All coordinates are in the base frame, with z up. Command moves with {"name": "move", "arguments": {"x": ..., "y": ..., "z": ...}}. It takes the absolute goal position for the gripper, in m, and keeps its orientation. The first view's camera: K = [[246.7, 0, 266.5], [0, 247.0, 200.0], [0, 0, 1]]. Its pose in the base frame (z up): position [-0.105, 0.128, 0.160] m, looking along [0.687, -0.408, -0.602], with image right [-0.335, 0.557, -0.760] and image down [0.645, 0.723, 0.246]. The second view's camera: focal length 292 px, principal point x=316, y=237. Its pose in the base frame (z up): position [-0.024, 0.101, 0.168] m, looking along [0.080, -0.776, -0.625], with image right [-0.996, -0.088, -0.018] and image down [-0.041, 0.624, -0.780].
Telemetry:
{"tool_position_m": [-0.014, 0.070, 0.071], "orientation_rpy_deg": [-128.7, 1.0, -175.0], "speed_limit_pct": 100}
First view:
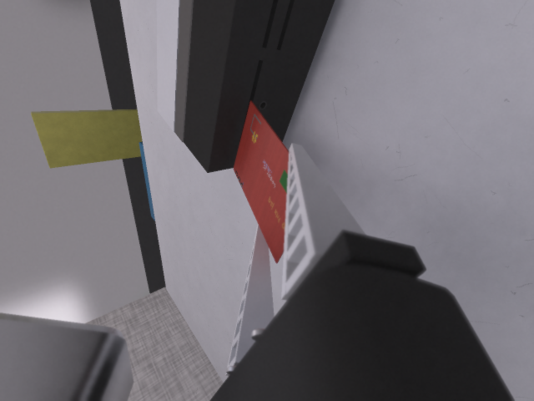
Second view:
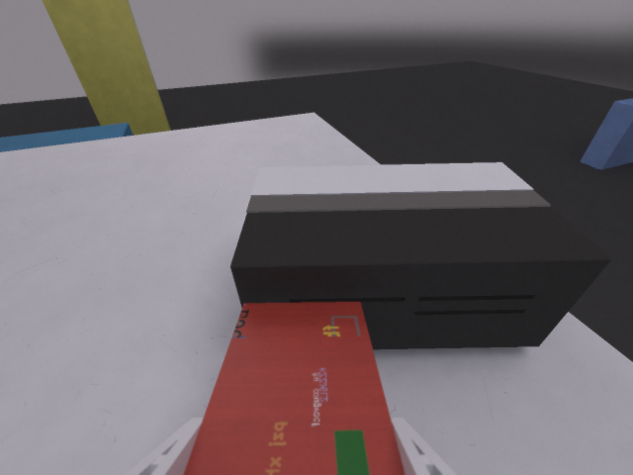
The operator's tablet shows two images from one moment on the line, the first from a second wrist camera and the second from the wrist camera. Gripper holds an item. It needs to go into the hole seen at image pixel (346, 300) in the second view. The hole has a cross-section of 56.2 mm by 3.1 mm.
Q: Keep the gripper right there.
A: {"name": "move", "arguments": {"x": -0.014, "y": 0.070, "z": 0.071}}

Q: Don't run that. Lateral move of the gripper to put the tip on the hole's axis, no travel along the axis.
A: {"name": "move", "arguments": {"x": -0.035, "y": 0.068, "z": 0.067}}
